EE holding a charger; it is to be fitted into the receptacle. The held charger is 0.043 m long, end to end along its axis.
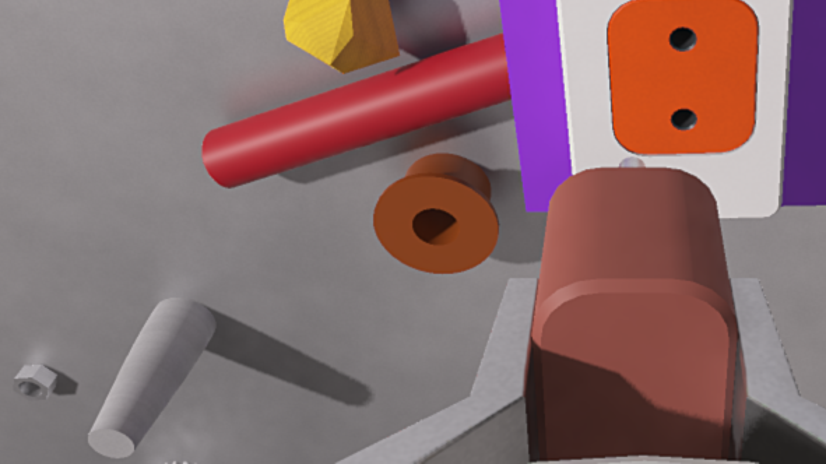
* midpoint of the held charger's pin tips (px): (631, 215)
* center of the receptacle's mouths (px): (683, 80)
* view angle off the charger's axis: 35.0°
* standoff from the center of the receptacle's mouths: 42 mm
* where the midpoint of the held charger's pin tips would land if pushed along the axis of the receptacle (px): (634, 84)
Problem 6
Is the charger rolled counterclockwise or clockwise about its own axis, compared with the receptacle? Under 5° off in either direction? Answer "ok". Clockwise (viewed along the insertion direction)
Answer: ok
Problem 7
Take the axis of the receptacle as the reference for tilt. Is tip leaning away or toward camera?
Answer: away
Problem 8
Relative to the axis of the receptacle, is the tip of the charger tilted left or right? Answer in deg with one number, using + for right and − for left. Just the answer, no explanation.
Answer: -1.4
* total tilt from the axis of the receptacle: 4.3°
